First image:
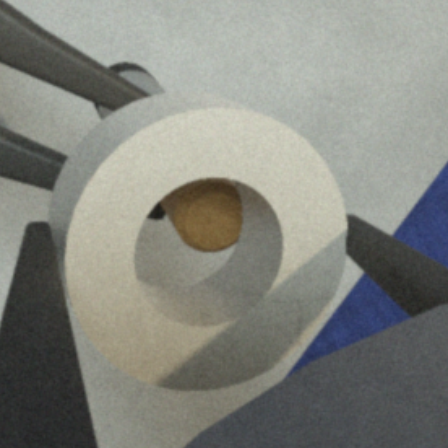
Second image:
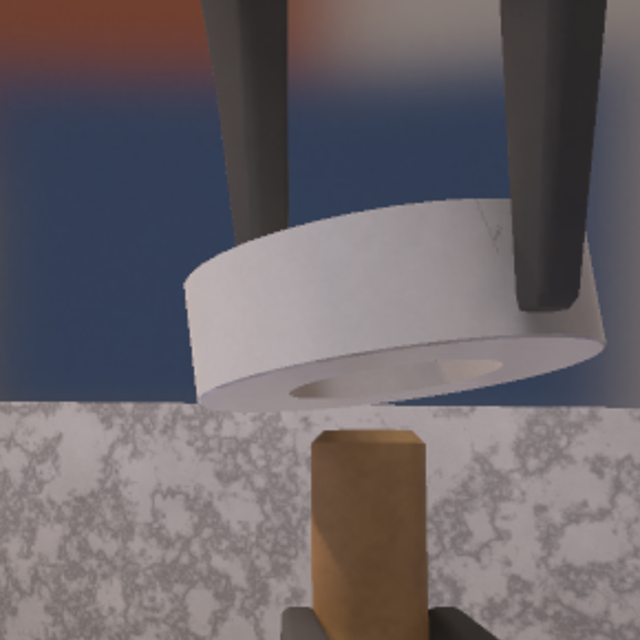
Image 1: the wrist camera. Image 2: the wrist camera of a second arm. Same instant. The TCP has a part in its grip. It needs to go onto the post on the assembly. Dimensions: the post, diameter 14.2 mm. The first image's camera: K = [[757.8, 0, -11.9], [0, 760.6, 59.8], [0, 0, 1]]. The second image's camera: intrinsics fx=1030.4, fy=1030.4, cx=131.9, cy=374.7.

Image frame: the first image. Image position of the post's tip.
(215, 220)
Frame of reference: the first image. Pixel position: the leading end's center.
(176, 221)
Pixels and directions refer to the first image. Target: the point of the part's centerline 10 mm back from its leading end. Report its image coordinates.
(198, 243)
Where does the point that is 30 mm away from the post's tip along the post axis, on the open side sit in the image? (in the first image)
(276, 306)
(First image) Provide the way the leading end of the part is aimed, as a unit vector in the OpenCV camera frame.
[-0.12, -0.14, 0.98]
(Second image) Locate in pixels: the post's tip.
(367, 430)
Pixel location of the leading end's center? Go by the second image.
(393, 380)
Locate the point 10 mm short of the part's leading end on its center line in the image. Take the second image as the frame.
(381, 298)
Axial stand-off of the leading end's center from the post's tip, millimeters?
5.7 mm
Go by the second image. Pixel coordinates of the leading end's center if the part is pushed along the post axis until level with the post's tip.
(393, 428)
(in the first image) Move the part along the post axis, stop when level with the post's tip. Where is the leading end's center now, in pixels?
(168, 208)
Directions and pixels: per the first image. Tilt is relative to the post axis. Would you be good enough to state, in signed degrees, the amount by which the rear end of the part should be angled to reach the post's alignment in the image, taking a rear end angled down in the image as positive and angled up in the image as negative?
+4°
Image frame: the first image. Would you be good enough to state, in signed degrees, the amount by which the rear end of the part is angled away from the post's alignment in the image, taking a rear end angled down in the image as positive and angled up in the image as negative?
-4°
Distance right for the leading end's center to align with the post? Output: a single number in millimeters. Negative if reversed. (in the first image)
8.6
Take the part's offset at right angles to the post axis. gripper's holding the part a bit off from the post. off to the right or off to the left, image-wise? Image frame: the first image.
to the left
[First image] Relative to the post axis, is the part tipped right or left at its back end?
Right
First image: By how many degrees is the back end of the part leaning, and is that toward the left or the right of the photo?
7°, toward the right.
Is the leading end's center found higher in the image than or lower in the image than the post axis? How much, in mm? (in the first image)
Higher, 2.4 mm
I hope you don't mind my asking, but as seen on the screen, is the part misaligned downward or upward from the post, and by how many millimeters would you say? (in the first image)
Upward, 2.4 mm
